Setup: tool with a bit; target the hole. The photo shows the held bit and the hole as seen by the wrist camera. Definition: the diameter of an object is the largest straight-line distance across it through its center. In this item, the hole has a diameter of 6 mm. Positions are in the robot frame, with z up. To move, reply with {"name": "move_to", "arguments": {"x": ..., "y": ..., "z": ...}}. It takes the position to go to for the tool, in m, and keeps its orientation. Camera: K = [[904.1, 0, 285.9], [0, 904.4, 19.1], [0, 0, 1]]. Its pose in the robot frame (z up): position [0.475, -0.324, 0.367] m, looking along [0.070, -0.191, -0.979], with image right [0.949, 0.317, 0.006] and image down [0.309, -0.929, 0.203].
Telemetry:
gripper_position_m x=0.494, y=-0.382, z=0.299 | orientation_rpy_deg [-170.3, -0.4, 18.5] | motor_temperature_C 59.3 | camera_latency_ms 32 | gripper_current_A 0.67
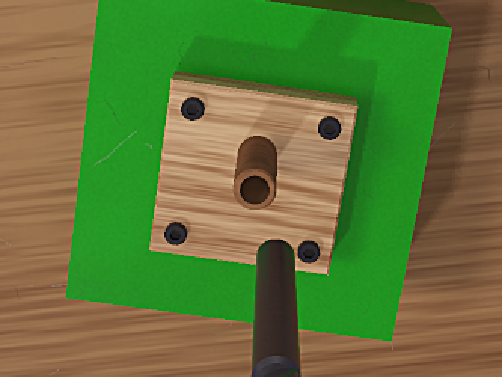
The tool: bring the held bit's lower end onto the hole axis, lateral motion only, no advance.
{"name": "move_to", "arguments": {"x": 0.492, "y": -0.391, "z": 0.299}}

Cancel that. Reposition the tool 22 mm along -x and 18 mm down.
{"name": "move_to", "arguments": {"x": 0.472, "y": -0.382, "z": 0.281}}
